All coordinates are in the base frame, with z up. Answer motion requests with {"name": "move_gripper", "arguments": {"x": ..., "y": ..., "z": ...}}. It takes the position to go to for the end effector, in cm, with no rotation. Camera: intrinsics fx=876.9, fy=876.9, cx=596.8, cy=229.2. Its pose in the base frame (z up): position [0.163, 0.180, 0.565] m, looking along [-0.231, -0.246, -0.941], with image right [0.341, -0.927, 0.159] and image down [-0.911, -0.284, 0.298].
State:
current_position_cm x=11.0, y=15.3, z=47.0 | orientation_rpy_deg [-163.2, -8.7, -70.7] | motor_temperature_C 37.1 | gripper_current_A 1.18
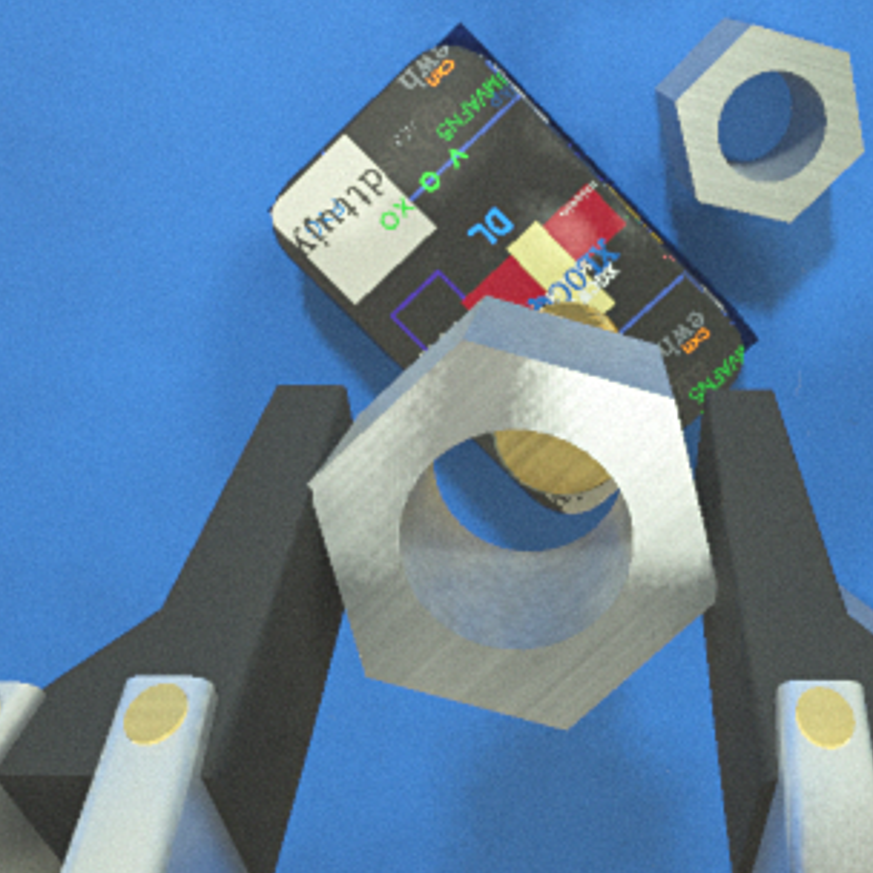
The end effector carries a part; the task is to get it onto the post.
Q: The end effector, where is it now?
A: x=11.0, y=15.3, z=47.0

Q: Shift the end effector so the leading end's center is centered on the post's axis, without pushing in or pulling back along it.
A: {"name": "move_gripper", "arguments": {"x": 10.4, "y": 14.8, "z": 47.2}}
